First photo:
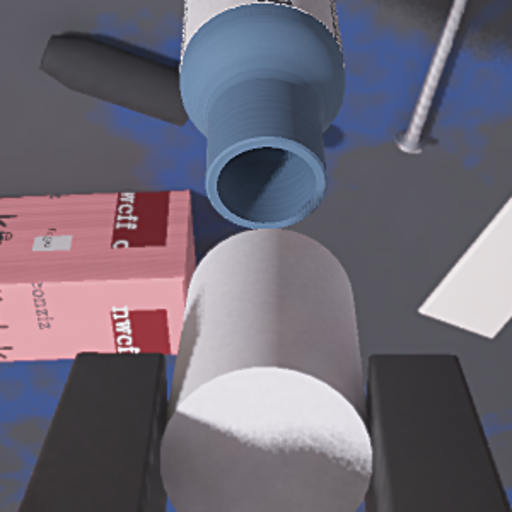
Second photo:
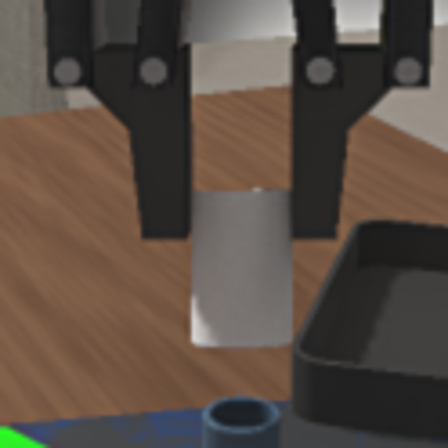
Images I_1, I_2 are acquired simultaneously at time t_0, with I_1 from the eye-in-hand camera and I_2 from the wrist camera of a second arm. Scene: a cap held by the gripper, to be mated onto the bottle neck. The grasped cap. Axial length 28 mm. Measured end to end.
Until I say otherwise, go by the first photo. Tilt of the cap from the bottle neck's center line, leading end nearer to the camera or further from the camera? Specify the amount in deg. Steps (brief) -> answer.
If it were straight, the cap would be seen about 47° from end-on
It's seen about 29° from end-on
Its back end leans 47 - 29 = 18° nearer to the camera, so its leading end points further from the camera
Answer: 18 degrees further
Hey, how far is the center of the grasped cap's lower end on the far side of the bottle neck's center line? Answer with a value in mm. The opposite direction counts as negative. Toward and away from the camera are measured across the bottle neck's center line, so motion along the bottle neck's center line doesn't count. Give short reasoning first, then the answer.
The first photo: leading end at (270, 303), bottle neck at (266, 186)
The second photo: leading end at (242, 342), bottle neck at (241, 413)
Let g be the gap along the axis, d the offset away from the first photo's camera, and s the offset to the right in the first photo
s ≈ 0.0 mm
In the first photo it looks 13.0 mm out along the axis: 0.66 g + 0.75 d = 13.0
In the second photo it looks 13.0 mm out along the axis: 0.88 g - 0.47 d = 13.0
Solving: g = 16.3 mm, d = 2.9 mm
Answer: 2.9
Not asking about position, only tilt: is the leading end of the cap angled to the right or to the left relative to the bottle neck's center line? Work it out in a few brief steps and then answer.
Leading end at (270, 303)
20 mm back along its center line: (267, 409)
If it were straight, that would be at (275, 461)
The difference has a component of 6.6 px to the left
At about 10.52 px/mm, that's 6.6 / 10.52 = 0.6 mm
Its back end leans asin(0.6 / 20) = 2° that way, so its leading end points to the right
Answer: Right
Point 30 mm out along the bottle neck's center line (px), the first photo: (273, 386)
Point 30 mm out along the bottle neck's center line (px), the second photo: (244, 267)
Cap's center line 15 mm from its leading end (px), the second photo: (241, 261)
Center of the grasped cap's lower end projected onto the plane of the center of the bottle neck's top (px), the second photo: (241, 420)
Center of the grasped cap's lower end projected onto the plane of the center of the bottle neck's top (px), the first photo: (266, 204)
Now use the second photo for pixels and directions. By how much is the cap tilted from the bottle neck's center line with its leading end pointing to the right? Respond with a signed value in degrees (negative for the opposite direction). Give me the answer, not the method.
2
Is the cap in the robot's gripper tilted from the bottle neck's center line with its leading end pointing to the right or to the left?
Right
